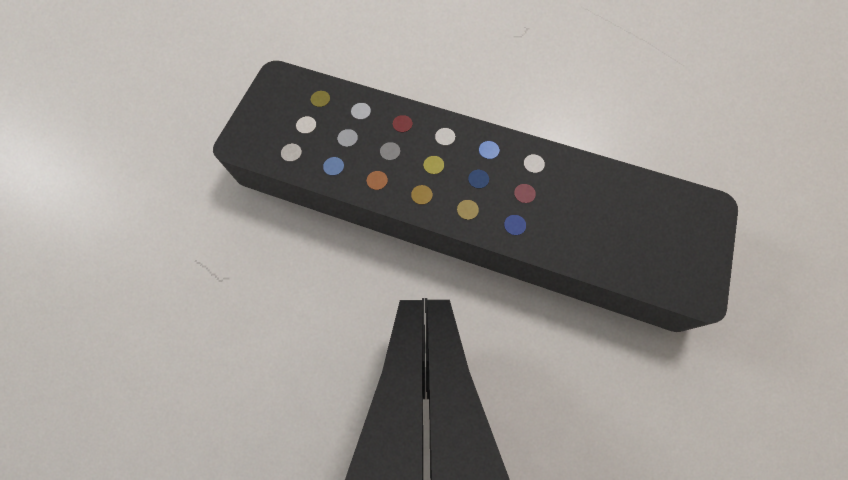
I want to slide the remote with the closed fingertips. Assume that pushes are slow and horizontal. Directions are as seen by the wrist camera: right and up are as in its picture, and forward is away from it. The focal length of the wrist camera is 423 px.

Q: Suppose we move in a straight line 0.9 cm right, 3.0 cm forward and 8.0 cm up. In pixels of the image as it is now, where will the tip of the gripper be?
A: (448, 94)

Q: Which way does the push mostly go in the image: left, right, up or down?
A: up

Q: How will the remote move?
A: It slides, and turns clockwise by about 30° (seen from above).
